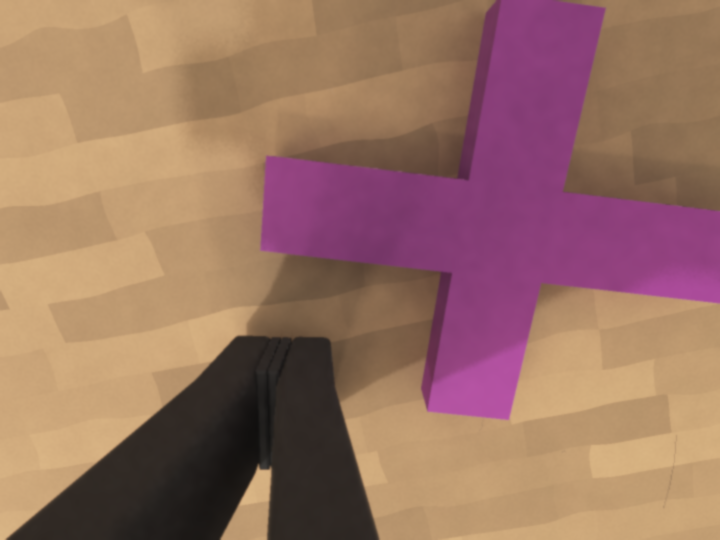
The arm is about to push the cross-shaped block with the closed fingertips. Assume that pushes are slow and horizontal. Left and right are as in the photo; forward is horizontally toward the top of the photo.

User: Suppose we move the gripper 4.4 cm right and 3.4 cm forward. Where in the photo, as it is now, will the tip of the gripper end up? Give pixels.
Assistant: (477, 238)

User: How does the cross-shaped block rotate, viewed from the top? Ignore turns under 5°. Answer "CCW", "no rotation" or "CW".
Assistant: no rotation
